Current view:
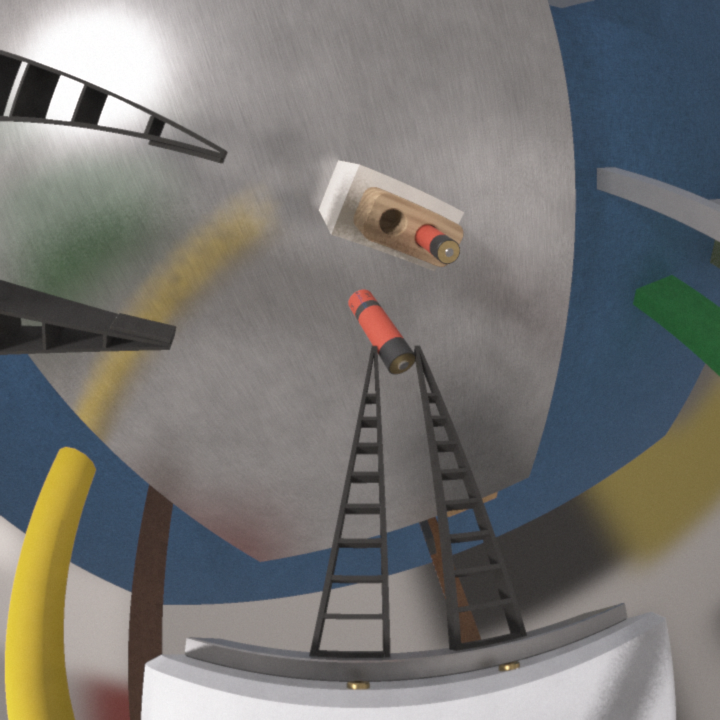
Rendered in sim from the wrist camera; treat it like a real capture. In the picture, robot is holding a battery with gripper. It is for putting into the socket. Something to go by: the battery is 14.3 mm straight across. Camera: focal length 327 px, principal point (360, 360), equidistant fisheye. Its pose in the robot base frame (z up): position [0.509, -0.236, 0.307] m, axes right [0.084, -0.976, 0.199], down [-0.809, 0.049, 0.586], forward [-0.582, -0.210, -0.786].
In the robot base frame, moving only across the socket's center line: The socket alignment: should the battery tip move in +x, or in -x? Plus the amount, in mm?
+x, 39 mm

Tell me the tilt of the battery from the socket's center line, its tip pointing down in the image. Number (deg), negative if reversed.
-11

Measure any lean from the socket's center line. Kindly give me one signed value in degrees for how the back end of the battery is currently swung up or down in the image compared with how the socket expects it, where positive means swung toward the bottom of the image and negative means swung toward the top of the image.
+11°

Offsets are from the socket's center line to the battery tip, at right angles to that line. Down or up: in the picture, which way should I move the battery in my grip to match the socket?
up

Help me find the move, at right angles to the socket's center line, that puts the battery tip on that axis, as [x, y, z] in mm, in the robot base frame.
[39.1, -20.9, 0.0]

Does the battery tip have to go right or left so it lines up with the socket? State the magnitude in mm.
right, 24 mm

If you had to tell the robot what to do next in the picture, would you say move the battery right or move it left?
I'd say move it right.

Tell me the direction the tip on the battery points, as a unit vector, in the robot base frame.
[0.17, 0.21, -0.96]

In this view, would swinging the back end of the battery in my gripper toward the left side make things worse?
No

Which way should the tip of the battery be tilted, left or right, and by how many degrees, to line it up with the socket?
Right, 11 degrees
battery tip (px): (360, 300)
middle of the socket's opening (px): (393, 222)
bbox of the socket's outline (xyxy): [379, 209, 406, 235]
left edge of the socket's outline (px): (379, 222)
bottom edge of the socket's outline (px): (392, 235)
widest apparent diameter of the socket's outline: 27 px
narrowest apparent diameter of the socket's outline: 25 px
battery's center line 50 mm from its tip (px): (402, 364)
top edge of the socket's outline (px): (393, 209)
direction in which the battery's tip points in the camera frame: [-0.38, -0.69, 0.61]
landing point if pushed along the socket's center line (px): (352, 283)
